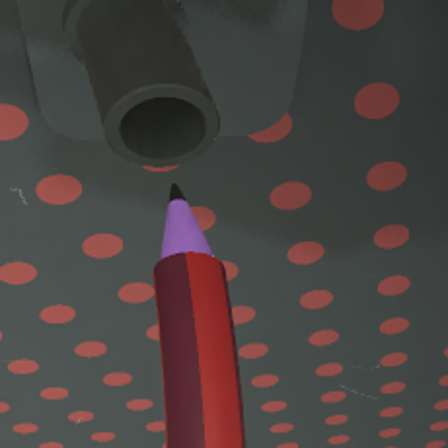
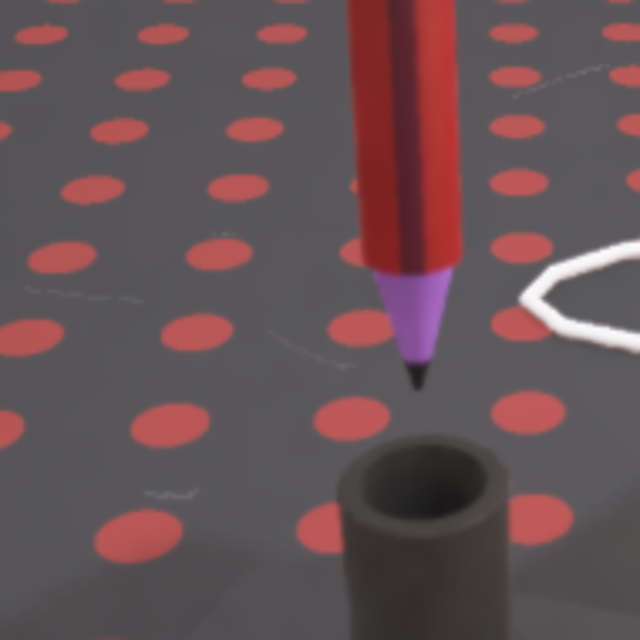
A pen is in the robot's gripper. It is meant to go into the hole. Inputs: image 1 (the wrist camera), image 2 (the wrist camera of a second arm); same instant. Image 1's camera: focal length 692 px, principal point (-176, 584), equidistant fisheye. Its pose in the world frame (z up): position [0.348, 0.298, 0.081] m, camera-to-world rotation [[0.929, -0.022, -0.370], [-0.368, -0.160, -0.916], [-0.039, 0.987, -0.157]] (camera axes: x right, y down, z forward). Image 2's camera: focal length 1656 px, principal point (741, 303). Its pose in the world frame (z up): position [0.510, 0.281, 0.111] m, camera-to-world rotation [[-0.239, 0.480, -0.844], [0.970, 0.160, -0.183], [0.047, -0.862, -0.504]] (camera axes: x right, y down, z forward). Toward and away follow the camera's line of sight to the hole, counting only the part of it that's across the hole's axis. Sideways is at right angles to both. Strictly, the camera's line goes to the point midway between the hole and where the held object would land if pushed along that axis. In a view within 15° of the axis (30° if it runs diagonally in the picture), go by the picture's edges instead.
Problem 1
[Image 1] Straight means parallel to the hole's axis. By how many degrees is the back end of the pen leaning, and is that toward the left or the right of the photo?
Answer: 4°, toward the left.
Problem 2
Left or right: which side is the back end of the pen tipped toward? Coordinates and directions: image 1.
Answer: Left
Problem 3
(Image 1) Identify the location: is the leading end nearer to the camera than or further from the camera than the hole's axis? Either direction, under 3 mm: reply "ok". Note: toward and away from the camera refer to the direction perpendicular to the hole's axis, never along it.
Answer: ok
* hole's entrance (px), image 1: (163, 129)
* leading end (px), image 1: (174, 185)
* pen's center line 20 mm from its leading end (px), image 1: (192, 294)
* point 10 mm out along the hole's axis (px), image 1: (176, 173)
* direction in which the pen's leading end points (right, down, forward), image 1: [0.09, -0.99, 0.12]
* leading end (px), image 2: (418, 387)
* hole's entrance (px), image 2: (423, 481)
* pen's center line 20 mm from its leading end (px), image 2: (410, 223)
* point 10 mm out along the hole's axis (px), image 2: (419, 409)
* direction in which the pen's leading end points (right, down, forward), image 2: [-0.05, 0.89, 0.44]
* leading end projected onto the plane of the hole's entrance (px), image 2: (423, 476)
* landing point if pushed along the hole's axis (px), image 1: (158, 131)
